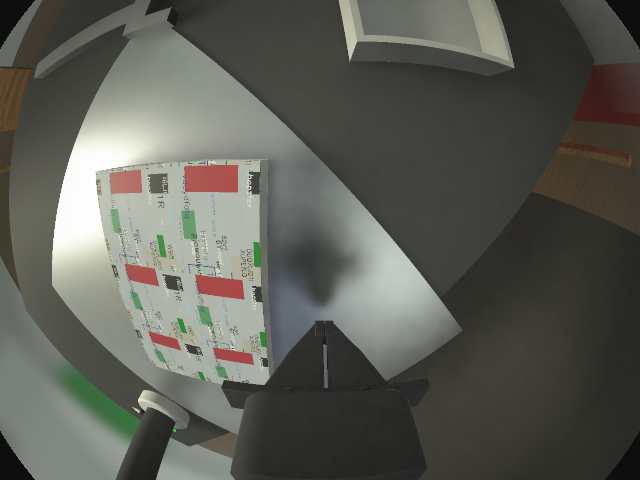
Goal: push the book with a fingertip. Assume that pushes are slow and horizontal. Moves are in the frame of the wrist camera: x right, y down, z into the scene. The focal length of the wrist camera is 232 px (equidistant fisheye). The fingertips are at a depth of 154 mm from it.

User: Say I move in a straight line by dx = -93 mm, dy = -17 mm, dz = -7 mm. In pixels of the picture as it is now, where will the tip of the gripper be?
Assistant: (194, 299)

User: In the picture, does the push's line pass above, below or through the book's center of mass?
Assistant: Through it

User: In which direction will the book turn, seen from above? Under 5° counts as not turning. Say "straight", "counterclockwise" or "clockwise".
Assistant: straight

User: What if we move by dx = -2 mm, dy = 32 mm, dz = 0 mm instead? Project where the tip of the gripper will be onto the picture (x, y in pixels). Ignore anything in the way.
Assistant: (320, 364)

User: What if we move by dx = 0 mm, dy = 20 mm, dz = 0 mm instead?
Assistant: (323, 350)

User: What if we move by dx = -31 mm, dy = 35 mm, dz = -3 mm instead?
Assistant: (281, 368)
